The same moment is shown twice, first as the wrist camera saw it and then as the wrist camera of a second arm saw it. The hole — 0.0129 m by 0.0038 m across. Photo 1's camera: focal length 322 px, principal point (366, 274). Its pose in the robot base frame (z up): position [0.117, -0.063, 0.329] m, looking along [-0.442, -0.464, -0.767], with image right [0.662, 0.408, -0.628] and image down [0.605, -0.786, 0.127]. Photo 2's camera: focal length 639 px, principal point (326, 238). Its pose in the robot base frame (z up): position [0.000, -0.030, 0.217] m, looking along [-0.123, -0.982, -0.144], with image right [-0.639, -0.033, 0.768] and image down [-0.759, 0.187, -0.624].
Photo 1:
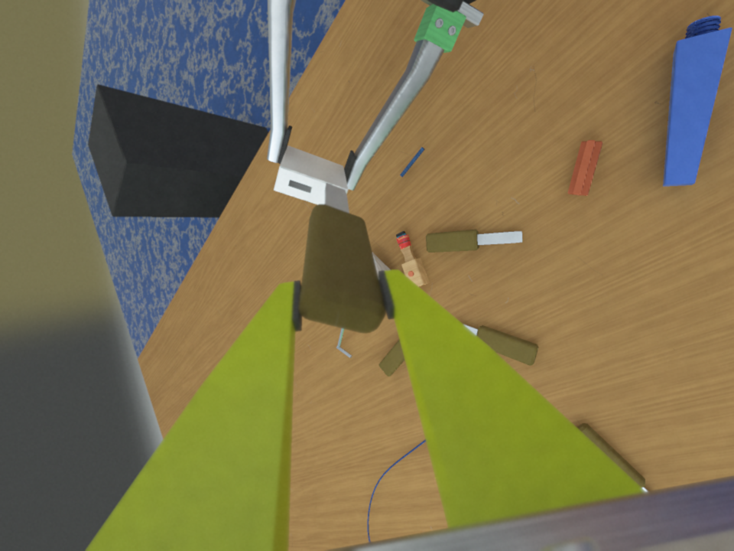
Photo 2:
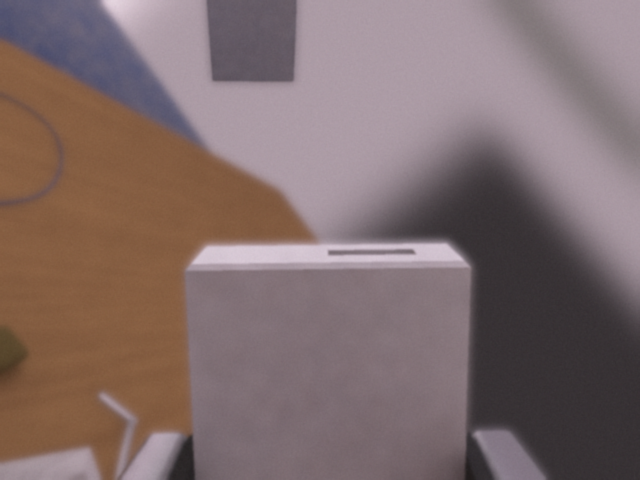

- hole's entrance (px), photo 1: (300, 186)
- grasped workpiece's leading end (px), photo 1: (335, 186)
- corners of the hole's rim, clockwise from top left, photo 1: (289, 179), (312, 187), (310, 193), (288, 185)
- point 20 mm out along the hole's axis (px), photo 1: (298, 199)
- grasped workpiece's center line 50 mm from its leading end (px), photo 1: (338, 230)
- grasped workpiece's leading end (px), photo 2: (253, 82)
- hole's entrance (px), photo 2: (371, 252)
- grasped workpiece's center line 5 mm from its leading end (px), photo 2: (252, 38)
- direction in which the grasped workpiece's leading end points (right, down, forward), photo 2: [-0.01, 0.98, 0.19]
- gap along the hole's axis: 23.9 mm
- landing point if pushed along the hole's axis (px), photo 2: (259, 275)
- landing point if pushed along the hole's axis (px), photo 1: (333, 173)

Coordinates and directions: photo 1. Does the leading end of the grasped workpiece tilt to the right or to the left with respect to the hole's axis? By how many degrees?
right, 1 degree

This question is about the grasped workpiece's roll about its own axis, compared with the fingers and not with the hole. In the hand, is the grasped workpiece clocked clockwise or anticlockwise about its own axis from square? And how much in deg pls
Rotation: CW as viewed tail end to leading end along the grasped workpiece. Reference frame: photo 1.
clockwise, 27 degrees

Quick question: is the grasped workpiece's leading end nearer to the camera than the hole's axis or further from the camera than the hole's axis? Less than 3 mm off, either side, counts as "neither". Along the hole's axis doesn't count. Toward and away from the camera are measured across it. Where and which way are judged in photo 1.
nearer

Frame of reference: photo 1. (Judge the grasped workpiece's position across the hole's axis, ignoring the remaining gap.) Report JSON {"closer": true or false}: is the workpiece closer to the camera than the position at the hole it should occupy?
{"closer": true}

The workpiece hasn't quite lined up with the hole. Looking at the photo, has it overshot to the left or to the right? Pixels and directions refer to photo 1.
It has overshot to the right.

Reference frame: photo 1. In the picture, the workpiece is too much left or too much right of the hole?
Too much right

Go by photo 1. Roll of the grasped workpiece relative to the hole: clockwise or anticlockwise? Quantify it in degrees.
clockwise, 2 degrees
